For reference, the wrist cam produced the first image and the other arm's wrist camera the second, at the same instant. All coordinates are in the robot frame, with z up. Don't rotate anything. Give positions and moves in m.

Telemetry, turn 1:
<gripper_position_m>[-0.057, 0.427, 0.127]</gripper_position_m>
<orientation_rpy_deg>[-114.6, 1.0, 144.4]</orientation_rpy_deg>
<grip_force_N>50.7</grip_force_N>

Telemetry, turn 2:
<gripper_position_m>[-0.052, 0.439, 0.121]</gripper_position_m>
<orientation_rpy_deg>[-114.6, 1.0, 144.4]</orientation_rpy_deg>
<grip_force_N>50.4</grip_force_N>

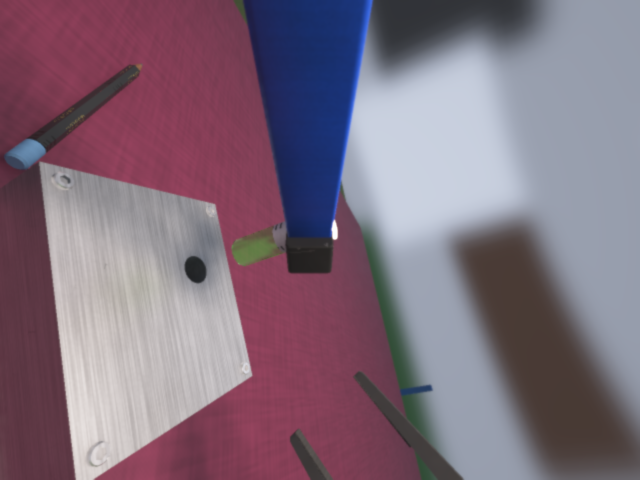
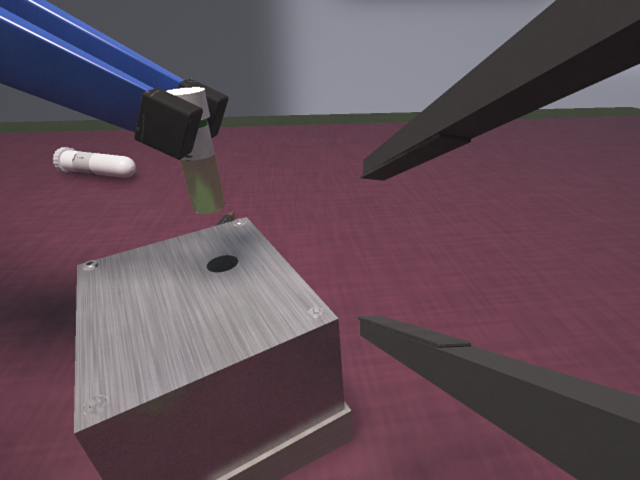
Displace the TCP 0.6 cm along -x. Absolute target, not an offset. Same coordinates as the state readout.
[-0.058, 0.439, 0.121]
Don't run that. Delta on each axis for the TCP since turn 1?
[0.005, 0.012, -0.006]
